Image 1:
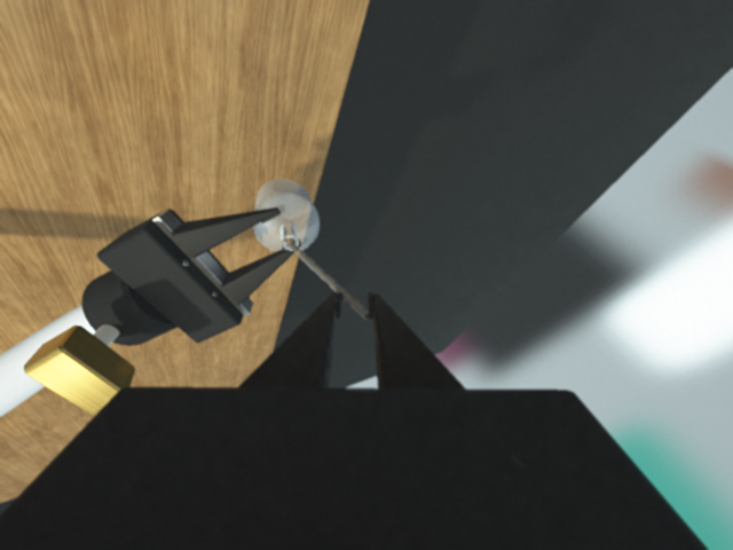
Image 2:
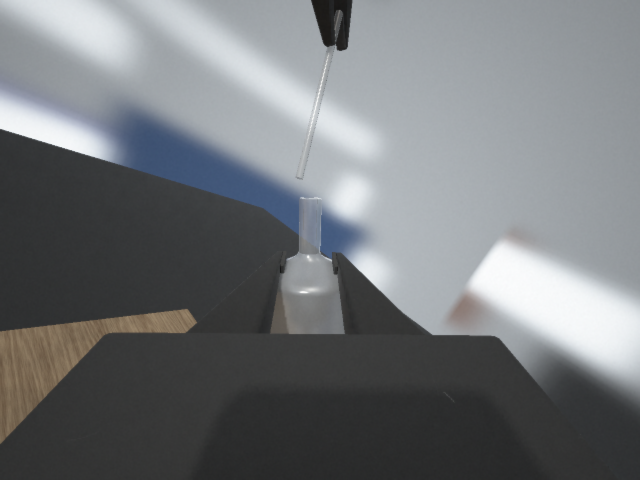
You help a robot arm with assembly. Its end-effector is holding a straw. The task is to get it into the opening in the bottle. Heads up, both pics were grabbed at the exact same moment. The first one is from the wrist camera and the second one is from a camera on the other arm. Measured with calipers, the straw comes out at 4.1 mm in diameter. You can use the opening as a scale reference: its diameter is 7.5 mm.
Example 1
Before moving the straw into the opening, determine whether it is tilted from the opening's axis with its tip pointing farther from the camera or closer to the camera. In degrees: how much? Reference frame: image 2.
15 deg closer
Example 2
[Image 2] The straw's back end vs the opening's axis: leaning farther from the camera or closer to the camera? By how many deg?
15 deg farther
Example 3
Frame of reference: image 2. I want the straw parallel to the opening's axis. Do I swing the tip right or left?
Right
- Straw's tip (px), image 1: (286, 240)
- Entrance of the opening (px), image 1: (290, 242)
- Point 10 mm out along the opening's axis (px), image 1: (291, 247)
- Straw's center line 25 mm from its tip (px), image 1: (302, 255)
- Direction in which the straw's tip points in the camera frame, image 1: [-0.58, -0.44, 0.68]
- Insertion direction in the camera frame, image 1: [-0.28, -0.45, 0.85]
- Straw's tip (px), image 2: (299, 178)
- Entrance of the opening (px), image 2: (310, 198)
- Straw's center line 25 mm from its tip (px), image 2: (309, 134)
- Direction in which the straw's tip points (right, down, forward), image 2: [-0.23, 0.97, -0.05]
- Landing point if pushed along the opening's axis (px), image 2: (298, 197)
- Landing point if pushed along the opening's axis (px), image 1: (285, 235)
